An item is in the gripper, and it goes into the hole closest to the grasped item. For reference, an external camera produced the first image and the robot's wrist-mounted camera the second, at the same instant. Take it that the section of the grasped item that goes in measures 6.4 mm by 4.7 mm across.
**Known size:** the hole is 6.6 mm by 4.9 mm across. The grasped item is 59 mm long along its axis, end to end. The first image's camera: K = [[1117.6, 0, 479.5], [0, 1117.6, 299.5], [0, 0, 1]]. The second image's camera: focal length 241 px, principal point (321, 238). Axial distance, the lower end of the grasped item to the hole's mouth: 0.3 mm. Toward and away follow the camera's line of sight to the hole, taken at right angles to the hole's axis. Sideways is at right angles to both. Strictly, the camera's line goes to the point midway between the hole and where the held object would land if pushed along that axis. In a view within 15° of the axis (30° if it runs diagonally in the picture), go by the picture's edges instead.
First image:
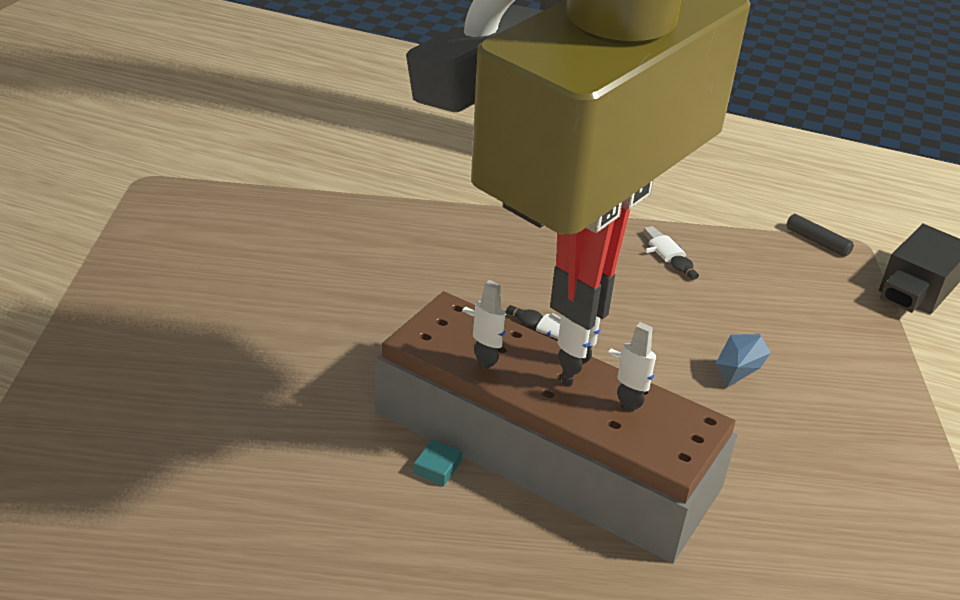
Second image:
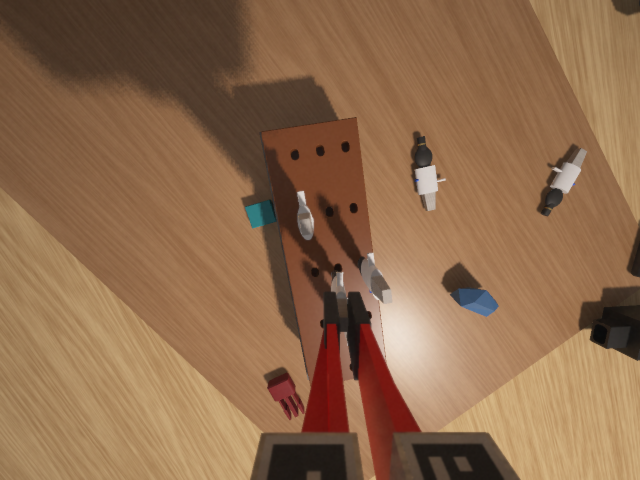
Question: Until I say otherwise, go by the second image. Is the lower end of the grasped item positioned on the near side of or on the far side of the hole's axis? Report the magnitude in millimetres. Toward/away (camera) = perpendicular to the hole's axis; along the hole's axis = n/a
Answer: Far side, 3.1 mm

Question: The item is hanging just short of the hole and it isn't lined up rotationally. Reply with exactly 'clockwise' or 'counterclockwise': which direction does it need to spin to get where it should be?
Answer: counterclockwise

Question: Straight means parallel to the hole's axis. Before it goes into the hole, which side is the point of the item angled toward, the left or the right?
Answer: It's angled toward the right.

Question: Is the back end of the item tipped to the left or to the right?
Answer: left

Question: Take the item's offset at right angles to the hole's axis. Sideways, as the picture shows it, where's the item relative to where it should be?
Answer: Too far left

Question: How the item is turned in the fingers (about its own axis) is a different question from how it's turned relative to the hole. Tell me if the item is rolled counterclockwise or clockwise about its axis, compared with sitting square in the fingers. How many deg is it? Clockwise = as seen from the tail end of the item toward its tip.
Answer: 0°
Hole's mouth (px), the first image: (562, 377)
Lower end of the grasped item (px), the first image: (566, 382)
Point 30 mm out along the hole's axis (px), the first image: (569, 332)
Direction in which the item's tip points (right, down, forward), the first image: [-0.05, 0.75, 0.66]
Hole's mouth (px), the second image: (338, 268)
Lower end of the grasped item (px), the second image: (335, 274)
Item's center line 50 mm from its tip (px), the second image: (341, 313)
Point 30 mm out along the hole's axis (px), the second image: (345, 285)
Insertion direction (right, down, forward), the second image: [-0.07, -0.18, 0.98]
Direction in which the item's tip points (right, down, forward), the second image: [0.00, -0.21, 0.98]
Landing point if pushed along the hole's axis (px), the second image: (335, 274)
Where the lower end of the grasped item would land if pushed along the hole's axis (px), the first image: (566, 383)

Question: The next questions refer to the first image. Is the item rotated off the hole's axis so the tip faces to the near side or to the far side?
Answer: Far side

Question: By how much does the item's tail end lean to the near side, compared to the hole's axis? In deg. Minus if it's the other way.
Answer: +4
